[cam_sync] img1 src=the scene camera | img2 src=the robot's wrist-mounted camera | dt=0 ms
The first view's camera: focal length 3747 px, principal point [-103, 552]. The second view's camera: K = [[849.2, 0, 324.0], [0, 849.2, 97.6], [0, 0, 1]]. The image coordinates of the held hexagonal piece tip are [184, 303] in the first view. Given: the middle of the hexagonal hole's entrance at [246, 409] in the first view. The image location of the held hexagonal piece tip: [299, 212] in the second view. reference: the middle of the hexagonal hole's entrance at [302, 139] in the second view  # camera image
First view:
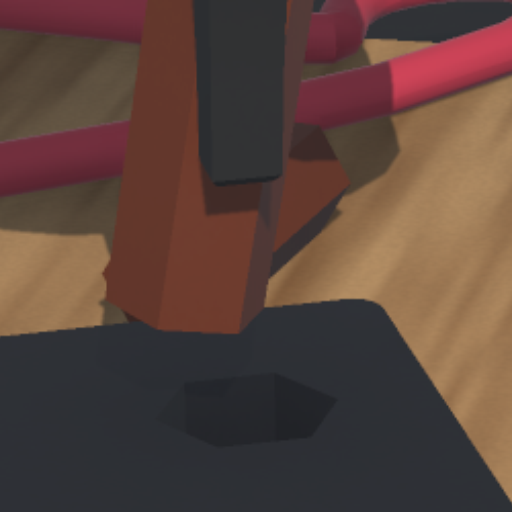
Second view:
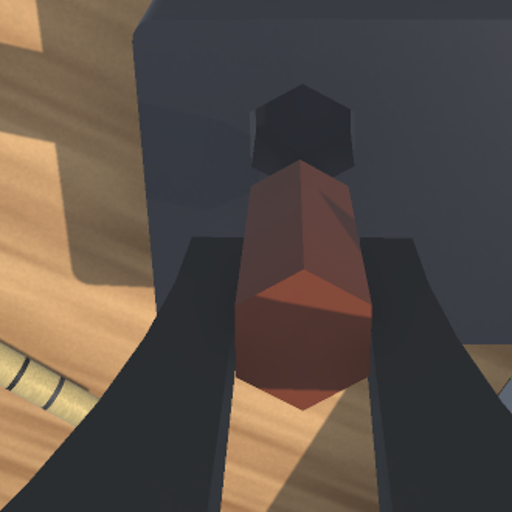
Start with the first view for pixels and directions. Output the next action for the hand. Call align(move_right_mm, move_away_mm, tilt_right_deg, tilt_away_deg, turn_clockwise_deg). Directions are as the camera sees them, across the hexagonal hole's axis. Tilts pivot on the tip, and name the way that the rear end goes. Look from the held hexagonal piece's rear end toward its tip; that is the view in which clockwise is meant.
align(5.7, 0.7, -10, -1, -1)
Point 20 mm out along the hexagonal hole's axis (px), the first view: [242, 216]
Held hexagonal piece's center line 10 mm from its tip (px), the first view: [199, 206]
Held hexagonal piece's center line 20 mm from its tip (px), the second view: [301, 274]
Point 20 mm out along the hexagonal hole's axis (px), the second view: [302, 207]
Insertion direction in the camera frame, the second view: [-0.02, -0.39, 0.92]
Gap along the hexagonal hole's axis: 11.6 mm
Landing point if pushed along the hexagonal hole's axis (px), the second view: [300, 173]
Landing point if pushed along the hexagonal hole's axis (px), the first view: [187, 414]
